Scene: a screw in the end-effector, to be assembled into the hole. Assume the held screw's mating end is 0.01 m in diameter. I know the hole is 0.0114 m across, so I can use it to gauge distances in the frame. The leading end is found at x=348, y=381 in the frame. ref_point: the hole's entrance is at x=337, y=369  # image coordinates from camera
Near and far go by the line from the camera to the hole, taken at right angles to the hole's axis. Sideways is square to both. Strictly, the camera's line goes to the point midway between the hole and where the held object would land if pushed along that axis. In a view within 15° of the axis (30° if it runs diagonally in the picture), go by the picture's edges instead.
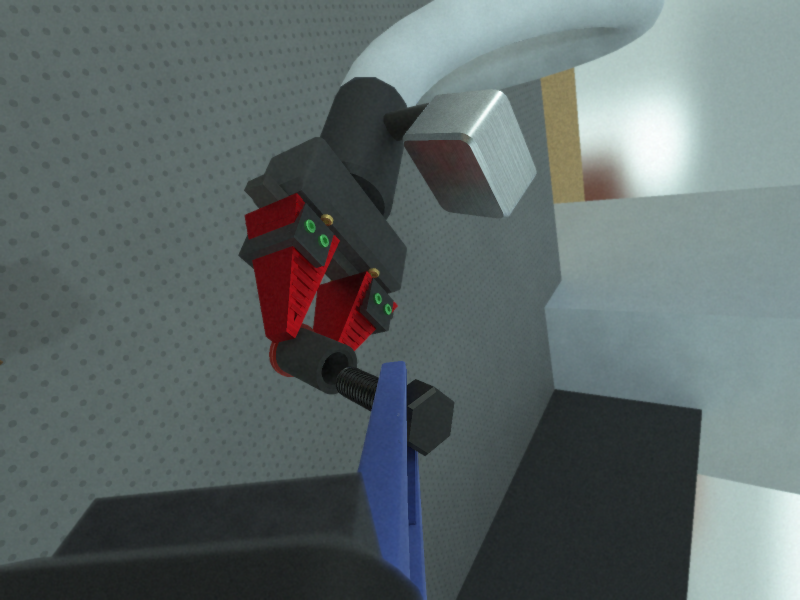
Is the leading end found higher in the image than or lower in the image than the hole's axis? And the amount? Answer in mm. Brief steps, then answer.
Leading end at x=348, y=381, hole at x=337, y=369
Gap along the axis ≈ 8.6 mm
Pushed straight in, it lands at x=331, y=373
Its miss has a component of 5.9 px toward the bottom of the picture
Scale that way ≈ 3.06 px/mm
Offset = 5.9 / 3.06 = 1.9 mm
Answer: Lower, 1.9 mm
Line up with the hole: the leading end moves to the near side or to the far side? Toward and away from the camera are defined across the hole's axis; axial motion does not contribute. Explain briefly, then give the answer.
Leading end at x=348, y=381, hole at x=337, y=369
Gap along the axis ≈ 8.6 mm
Pushed straight in, it lands at x=331, y=373
Its miss has a component of 3.7 px to the near side
Scale that way ≈ 2.18 px/mm
Offset = 3.7 / 2.18 = 1.7 mm
Answer: Far side
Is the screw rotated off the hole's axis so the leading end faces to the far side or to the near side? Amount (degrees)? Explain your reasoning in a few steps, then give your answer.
If it were straight, the screw would be seen about 45° from end-on
It's seen about 34° from end-on
Its back end leans 45 - 34 = 11° to the near side, so its leading end points to the far side
Answer: Far side, 11 degrees
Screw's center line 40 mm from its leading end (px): x=428, y=420
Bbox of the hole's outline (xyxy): [323, 353, 350, 385]
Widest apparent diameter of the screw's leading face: 31 px
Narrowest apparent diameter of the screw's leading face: 25 px
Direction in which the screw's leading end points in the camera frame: [-0.59, -0.12, 0.80]
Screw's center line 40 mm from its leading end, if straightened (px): x=446, y=427
